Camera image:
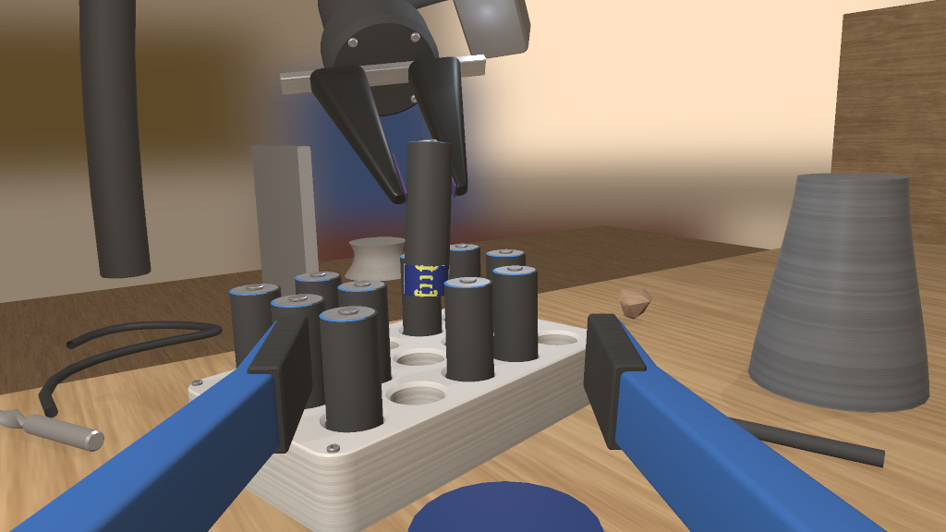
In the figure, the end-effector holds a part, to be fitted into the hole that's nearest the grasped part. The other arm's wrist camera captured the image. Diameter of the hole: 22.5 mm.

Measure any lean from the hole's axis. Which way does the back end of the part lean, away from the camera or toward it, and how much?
Away from the camera, 6 degrees.
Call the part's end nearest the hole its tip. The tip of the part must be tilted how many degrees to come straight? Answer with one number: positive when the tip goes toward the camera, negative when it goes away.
-6°
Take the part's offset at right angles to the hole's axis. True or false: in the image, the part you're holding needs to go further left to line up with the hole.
True
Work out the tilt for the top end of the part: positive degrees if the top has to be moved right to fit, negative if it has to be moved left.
-4°
